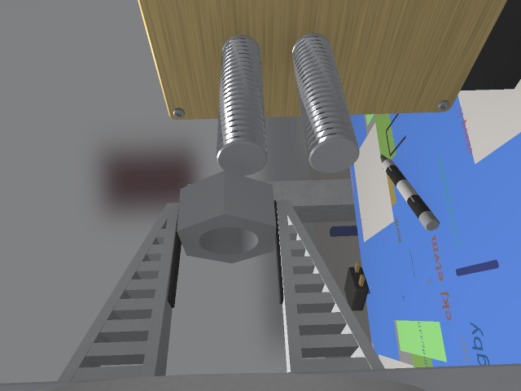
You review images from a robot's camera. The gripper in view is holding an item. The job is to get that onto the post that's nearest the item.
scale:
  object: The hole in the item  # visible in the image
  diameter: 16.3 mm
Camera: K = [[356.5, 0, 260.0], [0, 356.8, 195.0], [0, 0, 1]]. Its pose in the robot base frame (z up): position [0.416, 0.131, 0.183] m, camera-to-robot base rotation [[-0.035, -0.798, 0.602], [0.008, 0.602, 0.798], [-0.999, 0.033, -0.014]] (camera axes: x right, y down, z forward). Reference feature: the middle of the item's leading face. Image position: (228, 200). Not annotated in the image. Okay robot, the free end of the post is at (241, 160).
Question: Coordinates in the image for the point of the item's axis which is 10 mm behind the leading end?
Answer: (228, 230)
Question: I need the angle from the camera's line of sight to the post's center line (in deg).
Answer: 47
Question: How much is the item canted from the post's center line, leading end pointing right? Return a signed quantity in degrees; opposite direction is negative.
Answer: -1
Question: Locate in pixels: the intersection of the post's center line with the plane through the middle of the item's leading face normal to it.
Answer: (242, 190)
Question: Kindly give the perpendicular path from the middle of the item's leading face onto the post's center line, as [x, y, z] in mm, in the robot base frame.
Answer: [0.0, -4.7, -4.3]
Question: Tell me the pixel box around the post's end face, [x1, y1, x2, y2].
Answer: [218, 143, 265, 175]
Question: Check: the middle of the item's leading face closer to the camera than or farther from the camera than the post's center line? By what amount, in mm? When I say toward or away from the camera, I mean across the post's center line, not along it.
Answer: 5.0 mm farther
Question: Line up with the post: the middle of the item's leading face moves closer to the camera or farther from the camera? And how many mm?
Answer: 5.0 mm closer
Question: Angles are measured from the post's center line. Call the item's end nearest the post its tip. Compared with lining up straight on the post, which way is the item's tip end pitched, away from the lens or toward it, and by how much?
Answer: Toward the lens, 3°
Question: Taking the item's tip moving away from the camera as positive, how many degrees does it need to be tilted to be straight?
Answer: 3°
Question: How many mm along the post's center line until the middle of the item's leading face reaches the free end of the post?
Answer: 11.6 mm
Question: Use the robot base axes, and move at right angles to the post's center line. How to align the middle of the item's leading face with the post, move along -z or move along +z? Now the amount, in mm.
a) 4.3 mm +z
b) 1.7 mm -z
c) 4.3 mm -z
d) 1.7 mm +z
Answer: c
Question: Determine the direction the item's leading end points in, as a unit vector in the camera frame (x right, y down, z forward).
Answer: [-0.06, -0.83, 0.56]
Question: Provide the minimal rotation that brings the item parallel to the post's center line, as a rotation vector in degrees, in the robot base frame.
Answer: [0, 1, 3]
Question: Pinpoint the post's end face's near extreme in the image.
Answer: (242, 143)
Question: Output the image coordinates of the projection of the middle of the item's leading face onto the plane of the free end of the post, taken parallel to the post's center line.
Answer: (229, 171)
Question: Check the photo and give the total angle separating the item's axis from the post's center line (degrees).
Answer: 3
